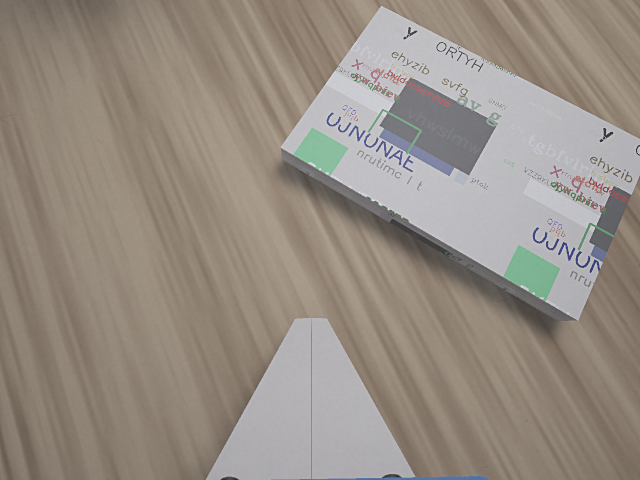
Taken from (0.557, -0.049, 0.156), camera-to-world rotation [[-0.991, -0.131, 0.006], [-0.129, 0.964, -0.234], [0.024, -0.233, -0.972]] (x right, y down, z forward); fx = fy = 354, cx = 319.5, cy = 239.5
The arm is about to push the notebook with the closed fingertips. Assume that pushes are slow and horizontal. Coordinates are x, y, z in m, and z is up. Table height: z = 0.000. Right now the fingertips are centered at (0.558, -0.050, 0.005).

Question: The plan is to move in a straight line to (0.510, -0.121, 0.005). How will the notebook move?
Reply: It slides along with almost no turn.

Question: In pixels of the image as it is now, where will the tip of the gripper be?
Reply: (434, 179)

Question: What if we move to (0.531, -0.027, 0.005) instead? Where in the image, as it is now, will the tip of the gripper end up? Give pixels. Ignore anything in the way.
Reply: (368, 390)

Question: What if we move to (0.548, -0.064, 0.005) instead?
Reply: (337, 292)
